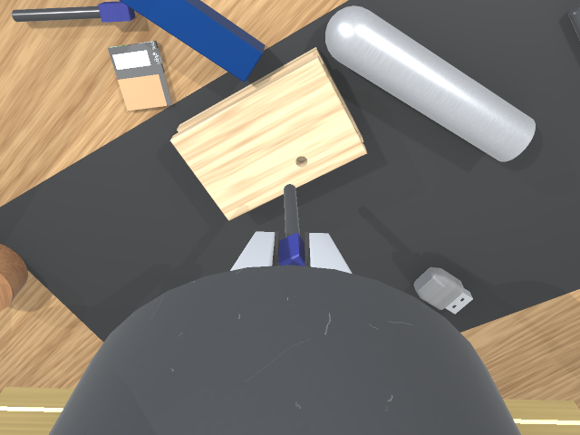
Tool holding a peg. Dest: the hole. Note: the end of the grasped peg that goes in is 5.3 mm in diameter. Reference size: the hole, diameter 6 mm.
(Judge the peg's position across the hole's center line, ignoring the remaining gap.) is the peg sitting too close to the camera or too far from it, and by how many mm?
too close to the camera, 4.3 mm
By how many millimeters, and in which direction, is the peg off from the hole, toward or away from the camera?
4.3 mm toward the camera
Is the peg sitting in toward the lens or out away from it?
in
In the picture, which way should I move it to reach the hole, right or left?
right
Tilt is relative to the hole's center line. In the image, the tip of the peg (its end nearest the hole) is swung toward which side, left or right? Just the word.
left
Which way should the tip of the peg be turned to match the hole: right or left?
Right
